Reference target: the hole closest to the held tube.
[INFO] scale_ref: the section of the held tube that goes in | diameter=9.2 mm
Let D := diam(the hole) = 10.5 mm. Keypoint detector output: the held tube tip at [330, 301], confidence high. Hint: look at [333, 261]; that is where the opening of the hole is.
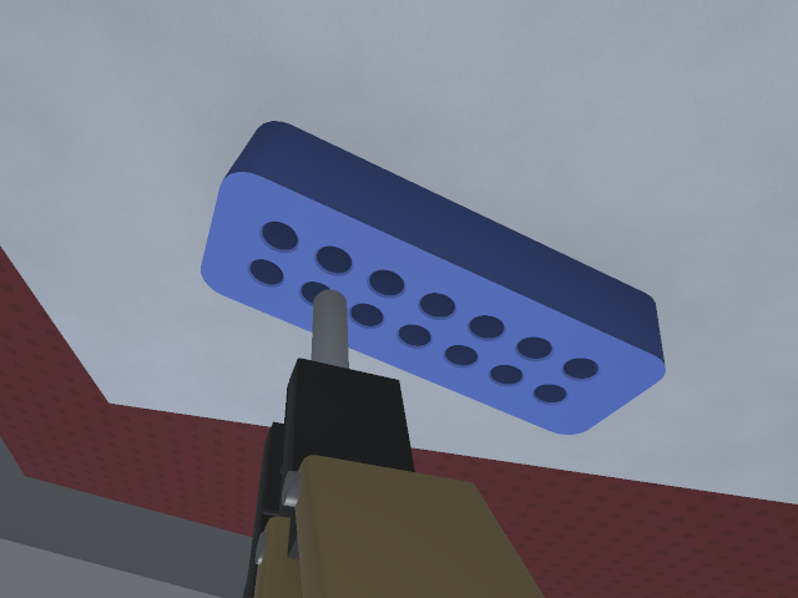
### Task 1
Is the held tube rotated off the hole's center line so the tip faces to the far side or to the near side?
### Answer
far side
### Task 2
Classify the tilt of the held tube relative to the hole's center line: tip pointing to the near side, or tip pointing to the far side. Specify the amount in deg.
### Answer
far side, 15°
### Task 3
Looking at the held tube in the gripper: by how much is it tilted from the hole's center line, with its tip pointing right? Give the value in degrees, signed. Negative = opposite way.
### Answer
-12
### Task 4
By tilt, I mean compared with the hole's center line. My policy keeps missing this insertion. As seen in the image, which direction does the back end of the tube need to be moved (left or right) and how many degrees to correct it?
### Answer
Left, 12 degrees
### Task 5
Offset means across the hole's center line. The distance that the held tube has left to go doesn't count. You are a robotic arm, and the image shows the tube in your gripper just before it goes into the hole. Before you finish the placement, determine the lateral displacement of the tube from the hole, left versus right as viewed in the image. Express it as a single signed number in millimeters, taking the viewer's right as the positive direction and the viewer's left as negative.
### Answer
+3.1 mm
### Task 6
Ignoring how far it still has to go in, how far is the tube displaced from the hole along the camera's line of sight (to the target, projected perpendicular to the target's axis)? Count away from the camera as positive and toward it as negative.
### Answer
+2.2 mm
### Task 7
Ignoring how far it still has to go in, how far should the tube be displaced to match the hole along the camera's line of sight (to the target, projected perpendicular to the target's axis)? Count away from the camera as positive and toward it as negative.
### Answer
-2.2 mm
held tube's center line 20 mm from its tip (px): [330, 349]
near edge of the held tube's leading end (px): [333, 289]
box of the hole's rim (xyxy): [316, 247, 351, 274]
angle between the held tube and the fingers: 0°
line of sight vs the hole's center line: 46°
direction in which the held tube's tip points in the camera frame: [-0.09, -0.60, 0.80]
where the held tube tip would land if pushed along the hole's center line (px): [341, 270]
